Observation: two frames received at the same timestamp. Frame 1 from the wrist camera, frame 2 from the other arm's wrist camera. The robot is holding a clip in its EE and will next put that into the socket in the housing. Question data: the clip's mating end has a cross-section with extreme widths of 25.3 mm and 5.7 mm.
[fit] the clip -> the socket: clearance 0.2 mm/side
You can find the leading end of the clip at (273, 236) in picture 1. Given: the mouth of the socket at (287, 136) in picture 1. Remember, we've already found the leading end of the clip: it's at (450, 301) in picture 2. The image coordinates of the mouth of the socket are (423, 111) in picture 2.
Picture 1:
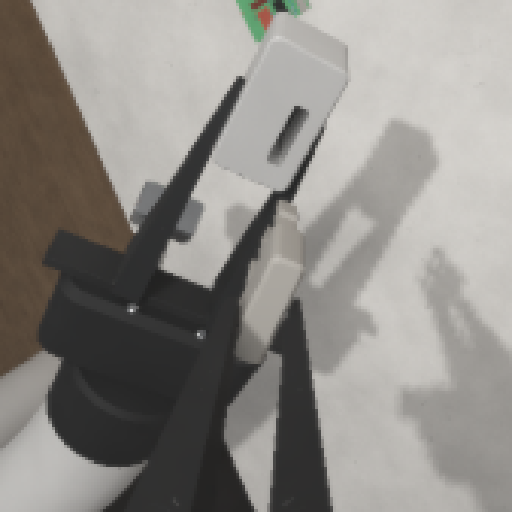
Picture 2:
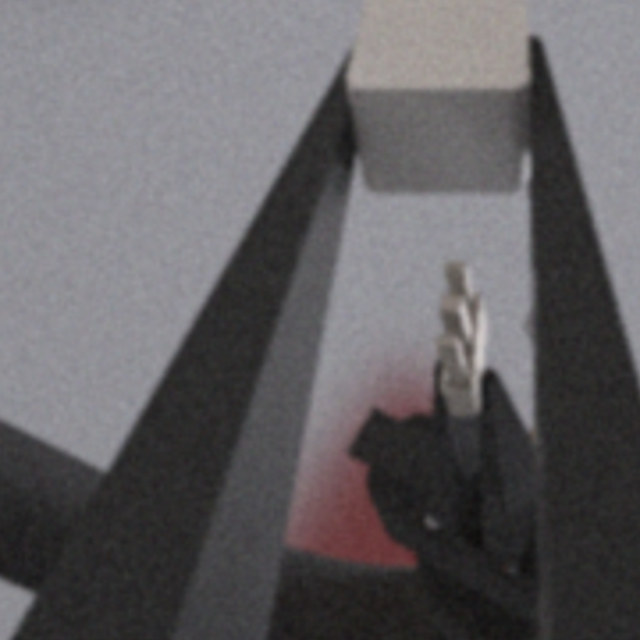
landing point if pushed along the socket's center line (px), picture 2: (437, 99)
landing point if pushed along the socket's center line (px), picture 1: (285, 125)
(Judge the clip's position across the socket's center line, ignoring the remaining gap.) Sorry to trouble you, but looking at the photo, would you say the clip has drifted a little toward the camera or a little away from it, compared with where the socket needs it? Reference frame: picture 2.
away
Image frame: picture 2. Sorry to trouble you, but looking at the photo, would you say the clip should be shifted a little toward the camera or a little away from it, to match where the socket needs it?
toward
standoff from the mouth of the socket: 70.9 mm
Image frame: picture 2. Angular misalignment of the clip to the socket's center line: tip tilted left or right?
left
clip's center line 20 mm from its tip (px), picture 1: (270, 265)
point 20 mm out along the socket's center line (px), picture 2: (429, 177)
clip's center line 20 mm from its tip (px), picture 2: (459, 332)
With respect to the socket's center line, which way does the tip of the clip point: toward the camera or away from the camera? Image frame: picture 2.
toward
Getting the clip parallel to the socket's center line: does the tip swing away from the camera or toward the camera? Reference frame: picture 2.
away
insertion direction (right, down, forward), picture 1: [0.02, -0.63, 0.78]
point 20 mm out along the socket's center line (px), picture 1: (284, 163)
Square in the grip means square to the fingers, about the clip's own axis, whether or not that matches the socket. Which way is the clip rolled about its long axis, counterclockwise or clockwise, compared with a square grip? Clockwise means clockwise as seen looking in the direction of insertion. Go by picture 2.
clockwise
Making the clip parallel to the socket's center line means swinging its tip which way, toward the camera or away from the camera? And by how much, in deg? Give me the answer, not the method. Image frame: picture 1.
12° toward
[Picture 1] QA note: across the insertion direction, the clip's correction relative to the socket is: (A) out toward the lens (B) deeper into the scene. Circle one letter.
B
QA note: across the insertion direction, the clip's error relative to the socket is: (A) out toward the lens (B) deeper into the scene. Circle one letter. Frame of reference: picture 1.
A
